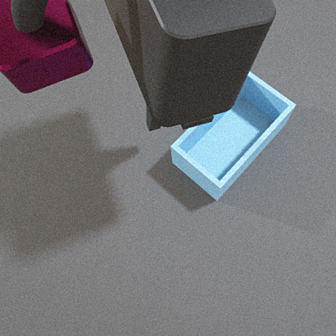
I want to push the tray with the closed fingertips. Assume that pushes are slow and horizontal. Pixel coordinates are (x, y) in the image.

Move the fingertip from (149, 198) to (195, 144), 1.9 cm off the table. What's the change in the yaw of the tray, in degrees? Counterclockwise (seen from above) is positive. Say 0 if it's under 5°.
-12
